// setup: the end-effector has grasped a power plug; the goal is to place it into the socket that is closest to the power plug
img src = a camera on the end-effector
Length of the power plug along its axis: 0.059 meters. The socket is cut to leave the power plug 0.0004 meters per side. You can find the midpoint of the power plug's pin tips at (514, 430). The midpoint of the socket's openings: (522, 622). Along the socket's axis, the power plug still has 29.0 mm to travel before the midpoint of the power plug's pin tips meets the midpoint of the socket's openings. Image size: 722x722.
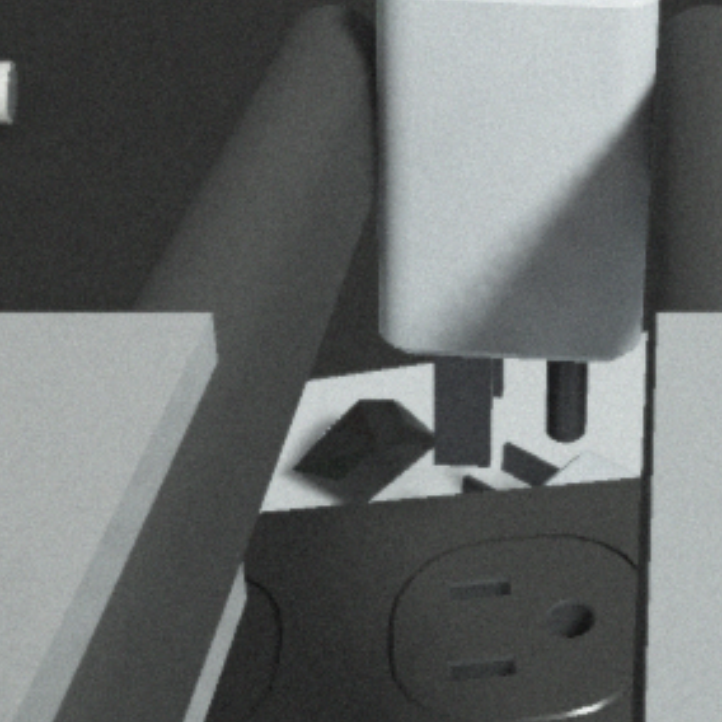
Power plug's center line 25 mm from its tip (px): (518, 238)
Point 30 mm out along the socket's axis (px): (516, 418)
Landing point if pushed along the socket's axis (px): (520, 628)
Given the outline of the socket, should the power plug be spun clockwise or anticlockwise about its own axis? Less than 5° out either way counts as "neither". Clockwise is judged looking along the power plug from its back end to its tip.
Anticlockwise
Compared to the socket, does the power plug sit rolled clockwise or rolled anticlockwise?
Clockwise
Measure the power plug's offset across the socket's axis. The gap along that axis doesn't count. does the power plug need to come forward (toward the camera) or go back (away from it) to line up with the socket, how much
back, 0.9 mm
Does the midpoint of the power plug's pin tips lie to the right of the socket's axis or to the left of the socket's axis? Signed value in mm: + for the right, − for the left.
-0.2
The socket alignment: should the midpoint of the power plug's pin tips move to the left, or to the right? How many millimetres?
Right, 0.2 mm
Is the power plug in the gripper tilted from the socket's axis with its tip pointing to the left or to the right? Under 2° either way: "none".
Left
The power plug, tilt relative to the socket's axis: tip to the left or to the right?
Left
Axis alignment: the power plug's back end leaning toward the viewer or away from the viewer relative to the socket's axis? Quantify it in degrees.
Away, 1°
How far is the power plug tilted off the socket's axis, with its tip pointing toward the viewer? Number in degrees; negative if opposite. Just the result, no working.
1
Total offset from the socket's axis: 0.9 mm
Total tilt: 3°
